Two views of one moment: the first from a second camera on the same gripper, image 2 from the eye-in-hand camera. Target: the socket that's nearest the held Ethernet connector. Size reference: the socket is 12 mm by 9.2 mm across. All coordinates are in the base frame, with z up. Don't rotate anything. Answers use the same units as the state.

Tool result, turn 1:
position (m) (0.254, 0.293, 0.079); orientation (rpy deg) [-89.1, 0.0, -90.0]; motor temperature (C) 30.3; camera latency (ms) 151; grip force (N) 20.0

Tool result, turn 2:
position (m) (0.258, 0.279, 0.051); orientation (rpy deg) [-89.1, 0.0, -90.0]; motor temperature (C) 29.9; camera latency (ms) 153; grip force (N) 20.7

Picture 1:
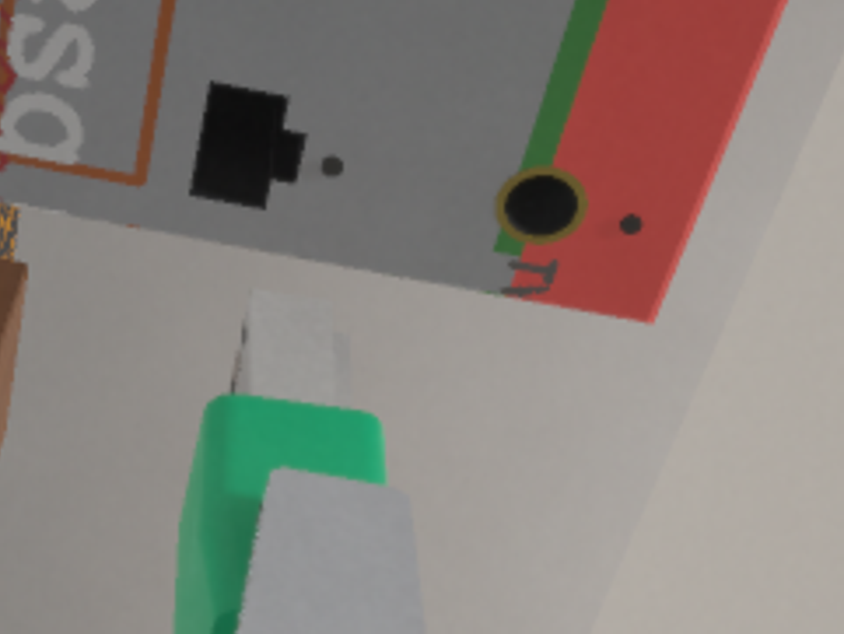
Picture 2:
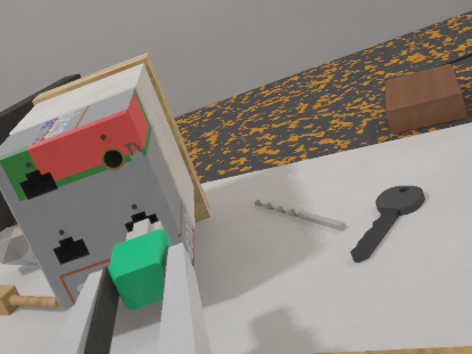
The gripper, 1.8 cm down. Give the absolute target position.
(0.258, 0.279, 0.033)
